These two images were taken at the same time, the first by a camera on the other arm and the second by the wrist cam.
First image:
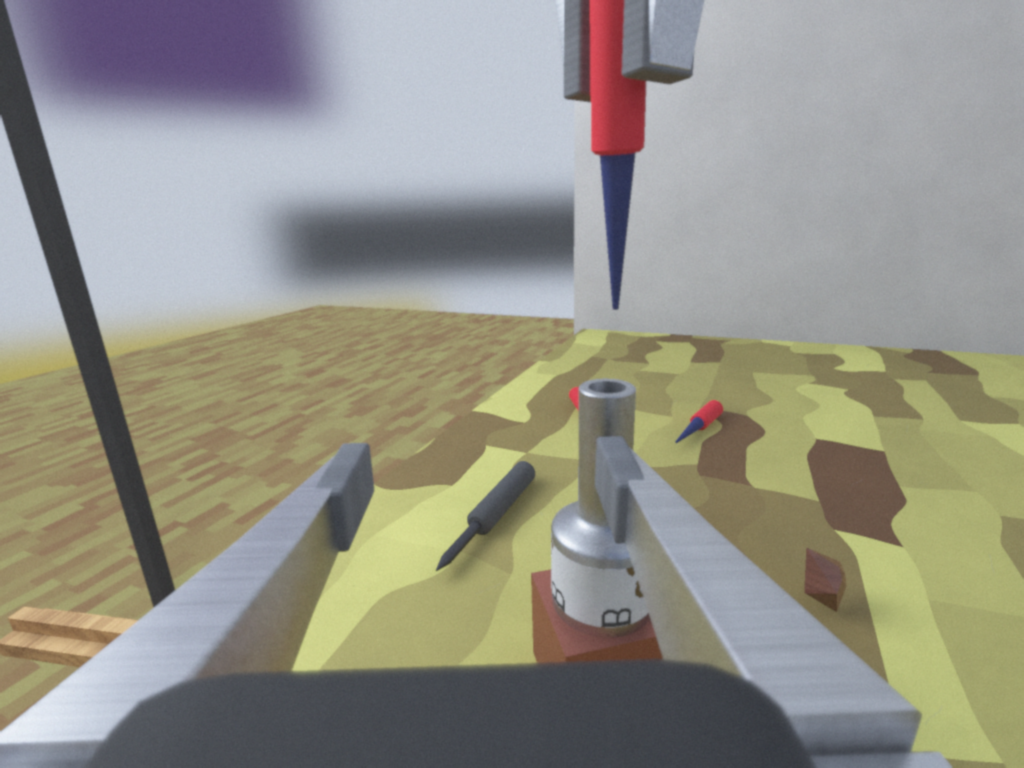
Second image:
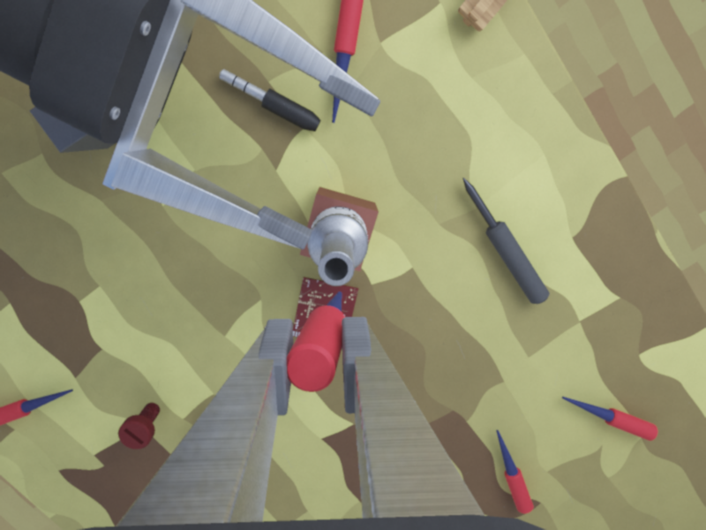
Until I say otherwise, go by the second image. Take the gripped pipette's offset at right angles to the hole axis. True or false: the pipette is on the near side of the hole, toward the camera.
False
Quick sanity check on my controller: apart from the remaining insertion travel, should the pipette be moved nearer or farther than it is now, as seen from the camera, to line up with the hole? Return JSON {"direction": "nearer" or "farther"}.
{"direction": "nearer"}
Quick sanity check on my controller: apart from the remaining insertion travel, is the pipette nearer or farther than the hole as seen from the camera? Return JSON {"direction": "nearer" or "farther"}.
{"direction": "farther"}
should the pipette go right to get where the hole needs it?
no
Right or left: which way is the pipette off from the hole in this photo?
It's off to the right.
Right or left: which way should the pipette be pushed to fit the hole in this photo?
It should be pushed to the left.
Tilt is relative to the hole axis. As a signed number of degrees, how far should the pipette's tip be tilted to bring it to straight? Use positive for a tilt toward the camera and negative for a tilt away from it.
+5°
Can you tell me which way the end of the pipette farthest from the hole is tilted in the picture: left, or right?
Left
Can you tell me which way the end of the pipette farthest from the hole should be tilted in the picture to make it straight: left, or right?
Right
